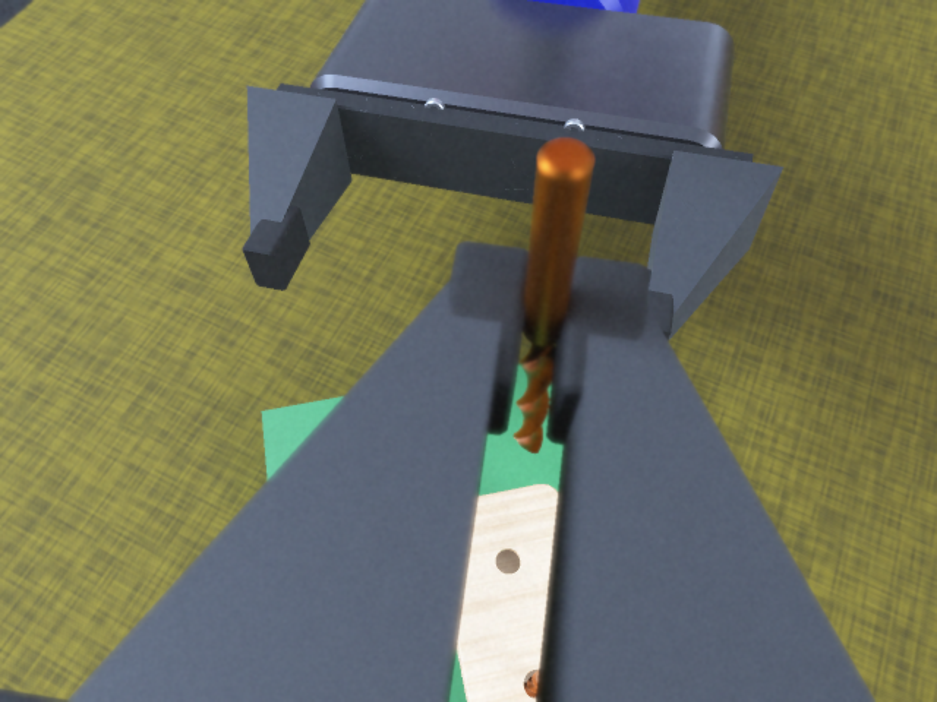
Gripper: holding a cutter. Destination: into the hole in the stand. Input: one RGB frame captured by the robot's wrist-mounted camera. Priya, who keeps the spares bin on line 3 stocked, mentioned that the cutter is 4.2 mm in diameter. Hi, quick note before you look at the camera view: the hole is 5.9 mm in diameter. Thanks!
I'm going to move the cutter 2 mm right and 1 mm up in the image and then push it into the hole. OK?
No. Tilt the cutter's rear end 2° right, pivoting on its lower end. Then make that move, and slide it straight in.
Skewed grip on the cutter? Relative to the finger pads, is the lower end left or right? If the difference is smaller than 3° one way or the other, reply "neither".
neither
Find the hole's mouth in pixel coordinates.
(508, 561)
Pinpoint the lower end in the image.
(527, 443)
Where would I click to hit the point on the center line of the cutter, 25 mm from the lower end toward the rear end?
(539, 355)
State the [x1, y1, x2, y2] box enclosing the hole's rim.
[495, 548, 520, 574]
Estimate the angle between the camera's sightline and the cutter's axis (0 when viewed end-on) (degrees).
22
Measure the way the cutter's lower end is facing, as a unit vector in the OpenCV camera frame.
[0.02, 0.49, 0.87]
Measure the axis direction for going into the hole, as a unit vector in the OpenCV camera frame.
[-0.02, 0.48, 0.87]
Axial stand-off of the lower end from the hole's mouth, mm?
Unclear from nearly end-on: probably 68 to 86 mm. A side view would settle it.
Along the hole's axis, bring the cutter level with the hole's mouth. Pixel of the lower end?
(497, 564)
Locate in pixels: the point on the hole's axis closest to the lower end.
(544, 438)
